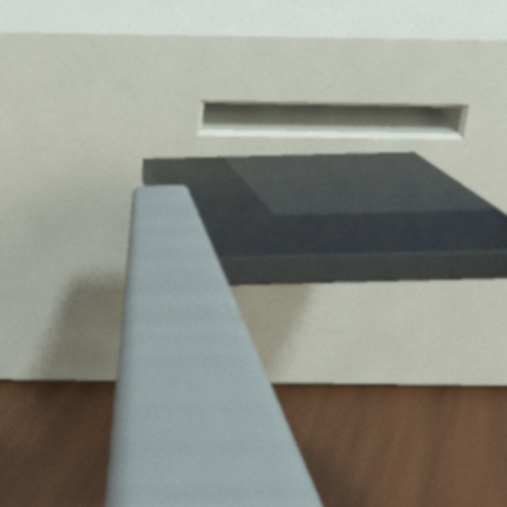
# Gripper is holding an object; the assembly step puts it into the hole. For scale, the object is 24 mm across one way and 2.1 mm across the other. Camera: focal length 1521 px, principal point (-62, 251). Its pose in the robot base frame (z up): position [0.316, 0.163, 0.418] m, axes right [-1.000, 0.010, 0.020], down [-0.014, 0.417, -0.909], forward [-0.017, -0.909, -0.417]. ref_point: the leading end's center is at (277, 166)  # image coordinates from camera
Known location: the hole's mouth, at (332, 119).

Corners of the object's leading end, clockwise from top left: (142, 157), (413, 151), (412, 174), (141, 181)
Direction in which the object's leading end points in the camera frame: [-0.01, -0.27, 0.96]
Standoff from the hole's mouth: 10.4 mm
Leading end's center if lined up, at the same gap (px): (361, 159)
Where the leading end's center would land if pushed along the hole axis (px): (253, 125)
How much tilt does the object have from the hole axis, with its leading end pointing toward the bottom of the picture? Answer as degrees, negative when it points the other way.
+8.8
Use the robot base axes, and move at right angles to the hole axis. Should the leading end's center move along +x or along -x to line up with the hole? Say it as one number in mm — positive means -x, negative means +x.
+7.4
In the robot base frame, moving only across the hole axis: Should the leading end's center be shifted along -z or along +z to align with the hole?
+z
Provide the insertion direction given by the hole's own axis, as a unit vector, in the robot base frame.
[0.00, -1.00, 0.00]
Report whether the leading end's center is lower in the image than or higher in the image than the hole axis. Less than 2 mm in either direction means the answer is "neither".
neither
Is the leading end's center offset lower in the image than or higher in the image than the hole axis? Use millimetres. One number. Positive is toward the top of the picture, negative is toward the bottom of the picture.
-0.6
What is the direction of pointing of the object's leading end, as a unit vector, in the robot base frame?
[0.00, -0.99, -0.15]
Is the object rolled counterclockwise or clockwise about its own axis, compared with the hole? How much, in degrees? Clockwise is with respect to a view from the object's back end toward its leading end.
Counterclockwise, 2.4 deg
